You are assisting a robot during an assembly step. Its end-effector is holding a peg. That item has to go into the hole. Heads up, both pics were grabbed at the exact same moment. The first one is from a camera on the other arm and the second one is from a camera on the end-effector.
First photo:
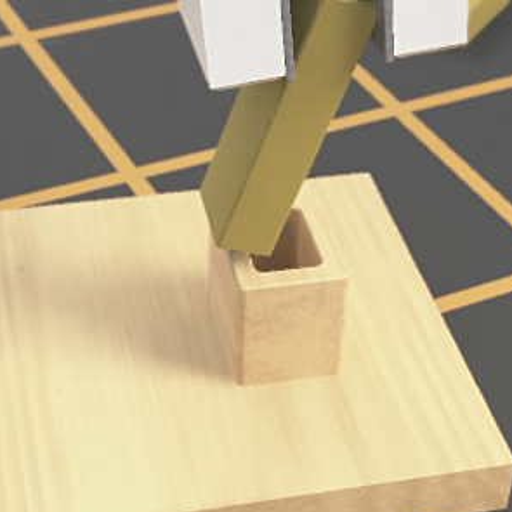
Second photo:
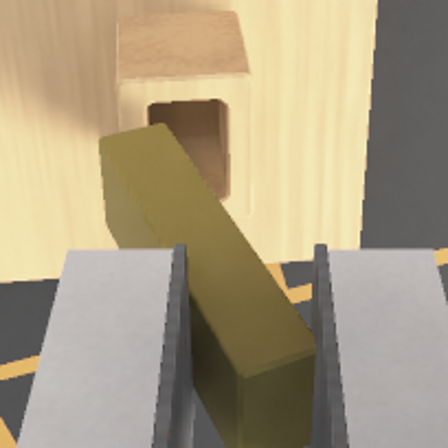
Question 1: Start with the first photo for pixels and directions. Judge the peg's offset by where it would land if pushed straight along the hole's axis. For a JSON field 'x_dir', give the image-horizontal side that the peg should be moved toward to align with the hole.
right
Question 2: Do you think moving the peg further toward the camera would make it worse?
Yes
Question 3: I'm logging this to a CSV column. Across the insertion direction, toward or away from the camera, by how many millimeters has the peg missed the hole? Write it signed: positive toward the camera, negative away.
2
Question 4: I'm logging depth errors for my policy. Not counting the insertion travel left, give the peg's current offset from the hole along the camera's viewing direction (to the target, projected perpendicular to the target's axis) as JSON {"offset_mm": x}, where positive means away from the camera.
{"offset_mm": -2}
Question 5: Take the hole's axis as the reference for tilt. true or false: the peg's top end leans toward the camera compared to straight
false
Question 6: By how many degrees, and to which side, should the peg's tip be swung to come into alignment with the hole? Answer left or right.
18.9 degrees, right
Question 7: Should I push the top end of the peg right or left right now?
Left
